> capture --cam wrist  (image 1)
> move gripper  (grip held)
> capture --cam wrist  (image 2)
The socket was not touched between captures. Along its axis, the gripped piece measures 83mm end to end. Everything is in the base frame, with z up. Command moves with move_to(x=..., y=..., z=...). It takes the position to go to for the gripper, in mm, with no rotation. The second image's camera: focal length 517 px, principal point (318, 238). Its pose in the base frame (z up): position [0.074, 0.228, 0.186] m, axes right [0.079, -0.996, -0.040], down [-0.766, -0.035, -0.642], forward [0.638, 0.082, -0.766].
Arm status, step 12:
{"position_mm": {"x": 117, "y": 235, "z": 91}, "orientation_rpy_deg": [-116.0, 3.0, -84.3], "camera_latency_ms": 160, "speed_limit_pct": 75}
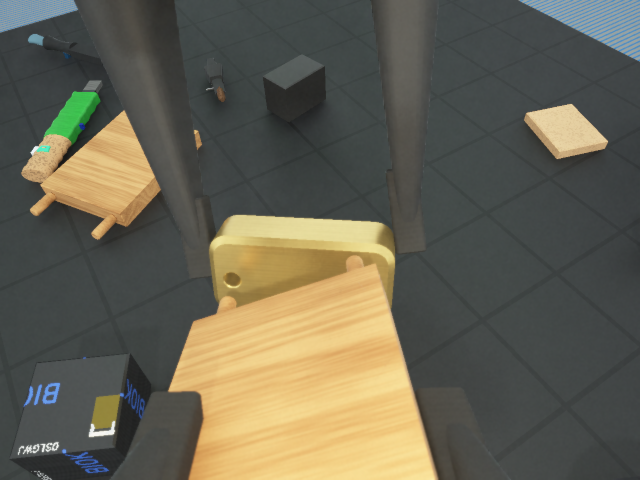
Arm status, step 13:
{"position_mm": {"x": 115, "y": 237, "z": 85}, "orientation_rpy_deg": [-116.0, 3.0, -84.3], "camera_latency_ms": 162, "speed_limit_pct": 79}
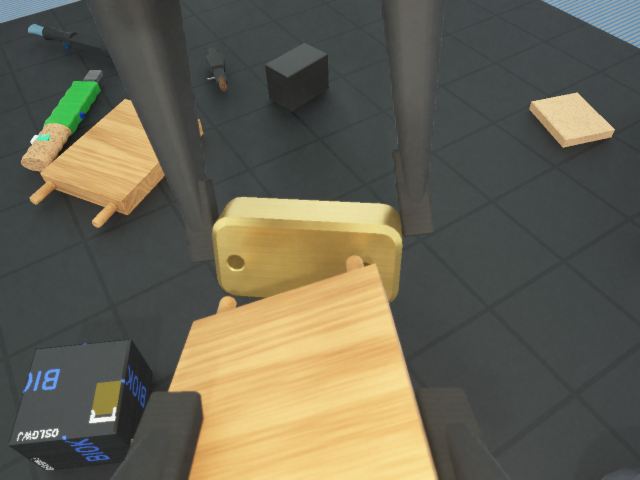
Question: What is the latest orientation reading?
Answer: [-116.0, 3.0, -84.3]
